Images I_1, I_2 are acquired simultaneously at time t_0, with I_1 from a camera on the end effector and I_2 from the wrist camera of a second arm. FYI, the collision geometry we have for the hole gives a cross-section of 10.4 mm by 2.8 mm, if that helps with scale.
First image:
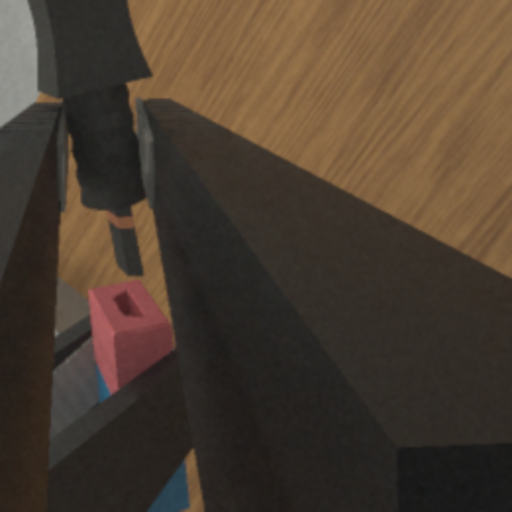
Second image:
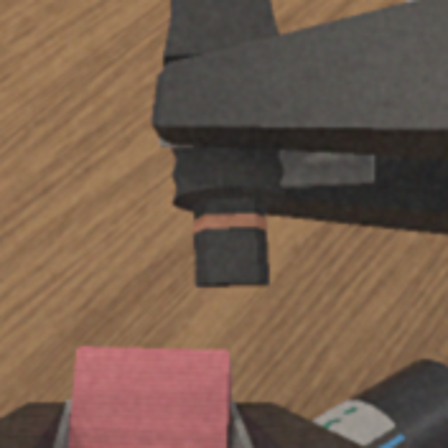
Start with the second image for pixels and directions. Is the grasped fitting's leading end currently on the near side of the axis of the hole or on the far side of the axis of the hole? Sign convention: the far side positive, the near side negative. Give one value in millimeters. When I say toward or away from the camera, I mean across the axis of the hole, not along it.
-1.8

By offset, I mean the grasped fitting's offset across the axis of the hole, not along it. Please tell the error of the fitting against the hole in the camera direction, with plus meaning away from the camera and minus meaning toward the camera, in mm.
-1.8 mm

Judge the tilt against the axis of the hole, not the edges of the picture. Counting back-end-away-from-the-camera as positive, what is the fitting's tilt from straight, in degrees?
-4 degrees

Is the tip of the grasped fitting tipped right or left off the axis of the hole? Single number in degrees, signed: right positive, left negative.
4

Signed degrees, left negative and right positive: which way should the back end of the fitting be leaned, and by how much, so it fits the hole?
+4°
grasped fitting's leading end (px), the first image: [128, 269]
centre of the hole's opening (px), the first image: [127, 304]
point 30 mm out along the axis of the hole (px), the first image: [107, 103]
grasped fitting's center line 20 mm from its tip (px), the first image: [101, 126]
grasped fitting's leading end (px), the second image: [232, 284]
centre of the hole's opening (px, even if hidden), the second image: [156, 358]
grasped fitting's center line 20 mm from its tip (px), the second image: [225, 124]
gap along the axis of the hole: 8.5 mm
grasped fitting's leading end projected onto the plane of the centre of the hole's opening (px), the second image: [231, 357]
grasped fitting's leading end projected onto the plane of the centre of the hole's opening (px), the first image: [135, 330]
